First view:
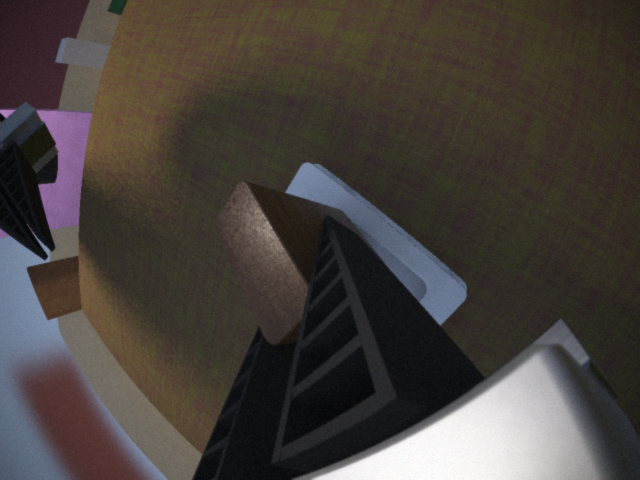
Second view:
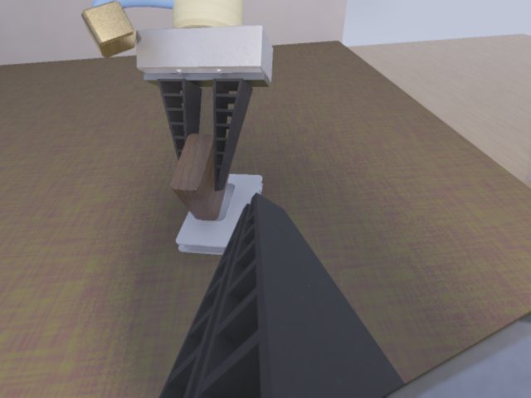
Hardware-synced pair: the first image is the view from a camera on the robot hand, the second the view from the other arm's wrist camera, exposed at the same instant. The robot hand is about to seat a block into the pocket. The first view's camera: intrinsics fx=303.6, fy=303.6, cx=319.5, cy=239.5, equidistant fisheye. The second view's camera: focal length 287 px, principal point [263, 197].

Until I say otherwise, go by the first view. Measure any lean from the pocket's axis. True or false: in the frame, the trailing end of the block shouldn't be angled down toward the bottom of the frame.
False
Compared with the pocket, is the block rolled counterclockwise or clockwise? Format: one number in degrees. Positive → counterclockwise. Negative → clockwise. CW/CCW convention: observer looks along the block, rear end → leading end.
-4
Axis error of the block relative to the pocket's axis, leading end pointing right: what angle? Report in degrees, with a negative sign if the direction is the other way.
+15
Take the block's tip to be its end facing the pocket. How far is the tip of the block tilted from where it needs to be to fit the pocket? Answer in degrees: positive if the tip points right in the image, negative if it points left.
+15°
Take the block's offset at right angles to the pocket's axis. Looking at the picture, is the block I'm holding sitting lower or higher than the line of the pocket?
higher
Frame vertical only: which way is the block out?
Toward the top
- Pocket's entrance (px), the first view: [368, 269]
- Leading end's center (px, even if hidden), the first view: [354, 264]
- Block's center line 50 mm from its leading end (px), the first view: [267, 256]
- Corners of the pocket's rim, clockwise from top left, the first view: [338, 209], [432, 288], [395, 326], [310, 251]
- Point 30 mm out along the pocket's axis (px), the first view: [344, 287]
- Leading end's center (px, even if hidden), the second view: [212, 194]
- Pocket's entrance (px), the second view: [217, 199]
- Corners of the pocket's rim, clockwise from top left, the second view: [211, 181], [236, 182], [224, 221], [195, 219]
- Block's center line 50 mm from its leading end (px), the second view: [195, 164]
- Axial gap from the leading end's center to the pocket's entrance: 11.3 mm
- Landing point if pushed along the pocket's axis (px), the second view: [214, 203]
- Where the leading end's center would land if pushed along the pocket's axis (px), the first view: [362, 259]
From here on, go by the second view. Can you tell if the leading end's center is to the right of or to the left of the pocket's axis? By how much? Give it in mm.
Left, 3.8 mm
